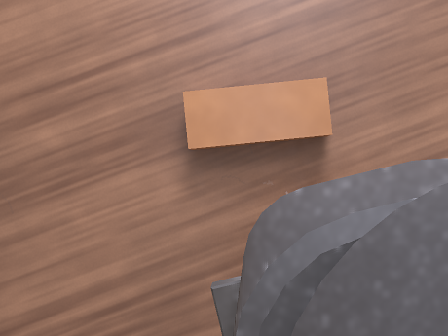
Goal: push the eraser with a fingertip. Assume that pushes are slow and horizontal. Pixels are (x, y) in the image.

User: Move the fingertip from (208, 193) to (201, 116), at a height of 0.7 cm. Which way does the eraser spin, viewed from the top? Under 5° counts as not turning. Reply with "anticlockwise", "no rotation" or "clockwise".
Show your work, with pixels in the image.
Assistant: In the image, it goes mostly up.
The center of mass is at (257, 114).
The push's line passes left of the center of mass.
Pushing up, left of the center of mass, turns it clockwise.
Answer: clockwise
